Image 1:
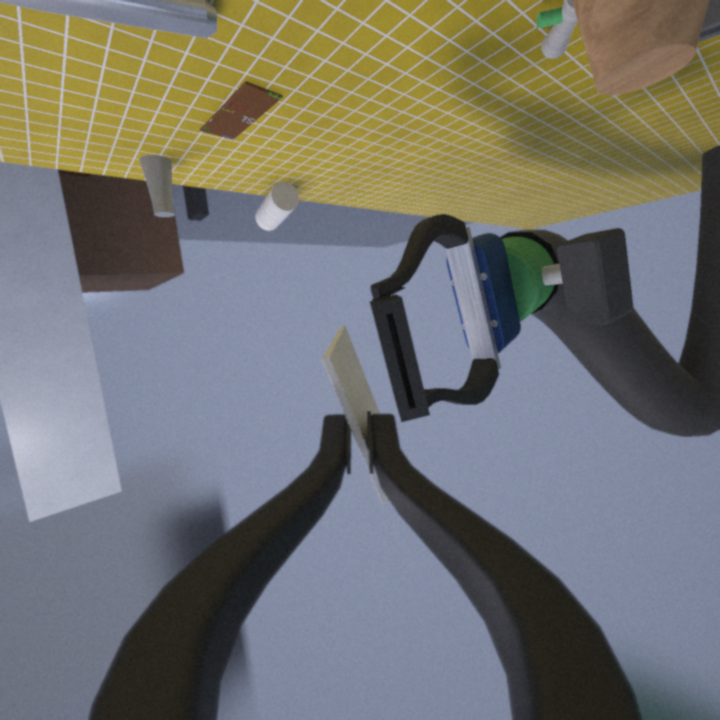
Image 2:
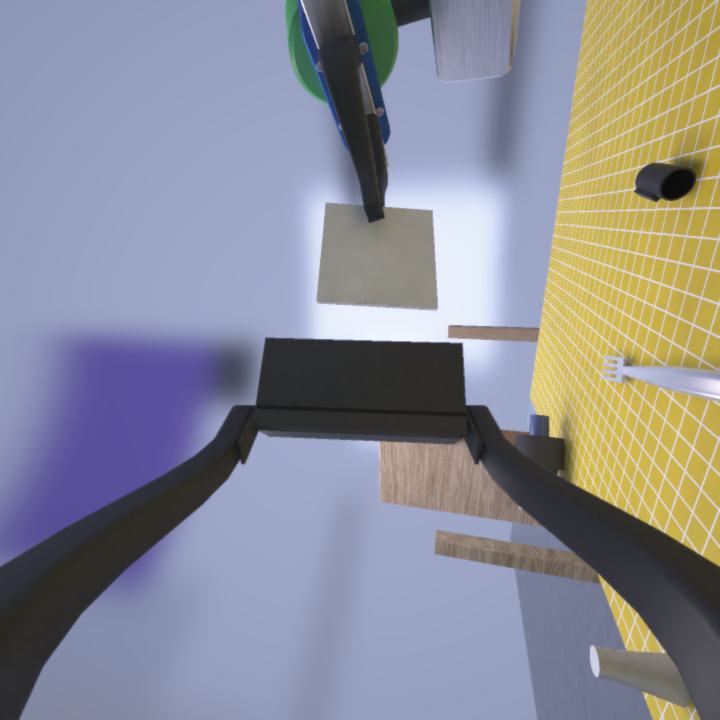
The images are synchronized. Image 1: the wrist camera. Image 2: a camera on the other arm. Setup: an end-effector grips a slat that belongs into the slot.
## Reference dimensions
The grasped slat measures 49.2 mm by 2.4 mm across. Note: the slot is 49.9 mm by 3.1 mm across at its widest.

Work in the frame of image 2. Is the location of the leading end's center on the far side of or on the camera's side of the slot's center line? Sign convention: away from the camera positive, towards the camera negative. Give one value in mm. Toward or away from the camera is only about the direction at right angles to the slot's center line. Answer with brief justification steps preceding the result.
Image 2: leading end at (377, 305), slot at (363, 349)
Image 1: leading end at (363, 379), slot at (401, 362)
Let g be the gap along the axis, d the offset away from image 2's camera, and s the offset to the right in image 2
s ≈ 4.4 mm
In image 2 it looks 17.7 mm out along the axis: 0.93 g - 0.37 d + 0.01 s = 17.7
In image 1 it looks -17.8 mm across the axis (right is positive): -0.98 d + 0.18 s = -17.8
Solving: g = 26.5 mm, d = 19.0 mm
Answer: 19.0
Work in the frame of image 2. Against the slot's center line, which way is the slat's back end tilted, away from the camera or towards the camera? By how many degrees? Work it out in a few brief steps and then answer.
Leading end at (377, 305)
30 mm back along its center line: (378, 246)
If it were straight, that would be at (379, 244)
The difference has a component of 2.6 px away from the camera
At about 1.46 px/mm, that's 2.6 / 1.46 = 1.8 mm
Its back end leans asin(1.8 / 30) = 3° that way, so its leading end points towards the camera
Answer: 3 degrees away
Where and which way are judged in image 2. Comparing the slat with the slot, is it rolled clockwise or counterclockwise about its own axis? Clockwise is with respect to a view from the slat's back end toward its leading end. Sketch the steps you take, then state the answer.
Across its leading end, its midline runs from (316, 302) to (437, 309)
Matched to the slot, that would run from (317, 305) to (438, 306)
So it's rolled about 6° counterclockwise
Answer: counterclockwise
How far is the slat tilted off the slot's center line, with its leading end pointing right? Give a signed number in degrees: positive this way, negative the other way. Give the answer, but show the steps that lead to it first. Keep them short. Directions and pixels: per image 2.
Leading end at (377, 305)
30 mm back along its center line: (378, 246)
If it were straight, that would be at (379, 244)
The difference has a component of 1.0 px left
At about 2.31 px/mm, that's 1.0 / 2.31 = 0.4 mm
Its back end leans asin(0.4 / 30) = 1° that way, so its leading end points right
Answer: 1
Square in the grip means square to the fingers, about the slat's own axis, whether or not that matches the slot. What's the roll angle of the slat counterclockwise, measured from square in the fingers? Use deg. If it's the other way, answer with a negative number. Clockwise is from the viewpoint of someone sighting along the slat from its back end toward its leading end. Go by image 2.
20
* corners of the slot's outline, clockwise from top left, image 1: (386, 314), (392, 312), (416, 407), (410, 408)
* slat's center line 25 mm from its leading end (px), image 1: (361, 400)
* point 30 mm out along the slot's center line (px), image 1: (410, 378)
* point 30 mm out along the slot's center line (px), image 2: (367, 271)
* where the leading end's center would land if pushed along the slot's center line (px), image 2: (375, 367)
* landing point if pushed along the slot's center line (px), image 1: (362, 364)
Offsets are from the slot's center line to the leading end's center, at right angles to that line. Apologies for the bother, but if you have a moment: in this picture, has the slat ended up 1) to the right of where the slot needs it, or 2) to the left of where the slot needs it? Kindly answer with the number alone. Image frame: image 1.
2
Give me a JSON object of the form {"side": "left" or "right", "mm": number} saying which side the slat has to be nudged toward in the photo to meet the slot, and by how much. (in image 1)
{"side": "right", "mm": 19.4}
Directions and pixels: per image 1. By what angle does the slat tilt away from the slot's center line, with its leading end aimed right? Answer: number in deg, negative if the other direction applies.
3
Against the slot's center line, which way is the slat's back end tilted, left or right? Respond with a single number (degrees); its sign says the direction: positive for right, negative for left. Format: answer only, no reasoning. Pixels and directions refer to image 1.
-3
